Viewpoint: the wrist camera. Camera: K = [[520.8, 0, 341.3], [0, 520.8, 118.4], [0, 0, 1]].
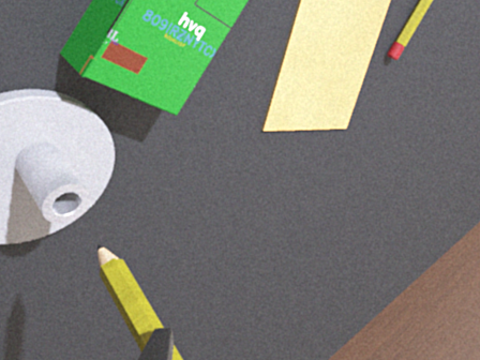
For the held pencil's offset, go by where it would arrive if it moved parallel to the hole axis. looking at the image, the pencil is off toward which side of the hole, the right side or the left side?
the right side
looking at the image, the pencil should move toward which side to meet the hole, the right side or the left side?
the left side
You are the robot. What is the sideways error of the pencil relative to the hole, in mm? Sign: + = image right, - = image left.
+1.1 mm
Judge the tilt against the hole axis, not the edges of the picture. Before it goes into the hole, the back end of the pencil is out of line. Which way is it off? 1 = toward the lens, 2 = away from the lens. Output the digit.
2
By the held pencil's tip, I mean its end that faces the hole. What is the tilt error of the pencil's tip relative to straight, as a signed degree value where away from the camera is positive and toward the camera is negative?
-7°
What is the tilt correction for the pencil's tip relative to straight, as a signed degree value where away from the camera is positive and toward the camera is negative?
+7°
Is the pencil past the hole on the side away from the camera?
Yes
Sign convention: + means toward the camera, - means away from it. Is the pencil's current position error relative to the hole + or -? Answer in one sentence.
The error is -.
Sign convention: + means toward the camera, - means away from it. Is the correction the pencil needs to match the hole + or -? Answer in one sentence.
The correction is +.
